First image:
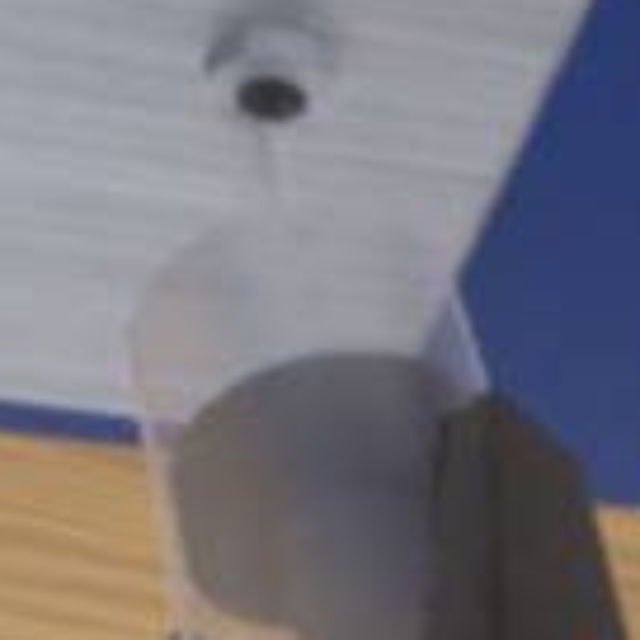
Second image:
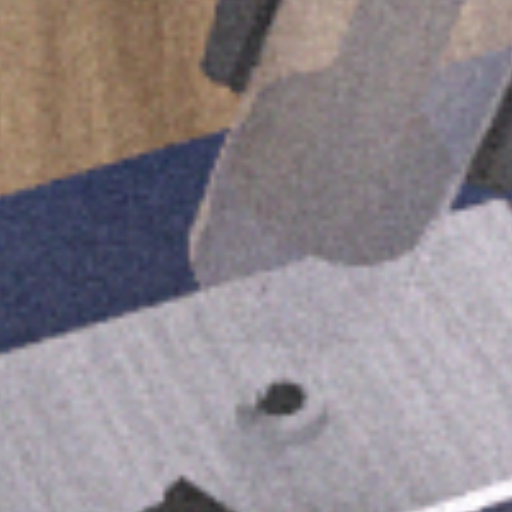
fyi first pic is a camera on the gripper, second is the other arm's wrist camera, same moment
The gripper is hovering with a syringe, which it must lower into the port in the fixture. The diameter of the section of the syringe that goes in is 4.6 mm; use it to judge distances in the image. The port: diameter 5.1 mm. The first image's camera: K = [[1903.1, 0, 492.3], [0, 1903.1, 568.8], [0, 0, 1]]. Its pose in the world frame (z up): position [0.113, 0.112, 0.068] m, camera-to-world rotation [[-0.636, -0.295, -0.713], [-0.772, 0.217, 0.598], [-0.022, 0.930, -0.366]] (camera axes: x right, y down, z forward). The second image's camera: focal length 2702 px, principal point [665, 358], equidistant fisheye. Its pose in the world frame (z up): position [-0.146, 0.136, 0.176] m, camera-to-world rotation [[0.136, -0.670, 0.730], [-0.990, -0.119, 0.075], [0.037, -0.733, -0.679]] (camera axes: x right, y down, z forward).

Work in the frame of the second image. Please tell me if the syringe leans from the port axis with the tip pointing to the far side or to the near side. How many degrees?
Far side, 6°

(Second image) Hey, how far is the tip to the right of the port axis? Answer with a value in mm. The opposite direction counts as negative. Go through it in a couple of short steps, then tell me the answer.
Tip at [244, 392], port at [280, 398]
Gap along the axis ≈ 1.2 mm
Pushed straight in, it lands at [245, 401]
Its miss has a component of 35.3 px left
Scale that way ≈ 10.05 px/mm
Offset = 35.3 / 10.05 = 3.5 mm
=> -3.5

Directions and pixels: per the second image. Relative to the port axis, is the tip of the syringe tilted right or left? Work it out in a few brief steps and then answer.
Tip at [244, 392]
30 mm back along its center line: [334, 181]
If it were straight, that would be at [222, 155]
The difference has a component of 108.5 px right
At about 10.91 px/mm, that's 108.5 / 10.91 = 9.9 mm
Its rear end leans asin(9.9 / 30) = 19° that way, so its tip points left
=> Left
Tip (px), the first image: [246, 138]
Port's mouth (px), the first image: [271, 99]
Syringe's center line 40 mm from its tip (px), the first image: [364, 605]
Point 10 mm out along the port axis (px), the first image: [261, 227]
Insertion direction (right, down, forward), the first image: [0.02, -0.93, 0.37]
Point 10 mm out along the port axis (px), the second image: [274, 323]
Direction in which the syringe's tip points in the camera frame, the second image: [-0.38, 0.65, 0.66]
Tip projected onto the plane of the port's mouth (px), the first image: [248, 124]

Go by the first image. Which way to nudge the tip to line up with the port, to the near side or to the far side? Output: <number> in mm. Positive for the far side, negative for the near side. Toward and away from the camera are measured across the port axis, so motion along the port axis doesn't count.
-3.2

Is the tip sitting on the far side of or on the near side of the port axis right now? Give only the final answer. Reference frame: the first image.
Far side
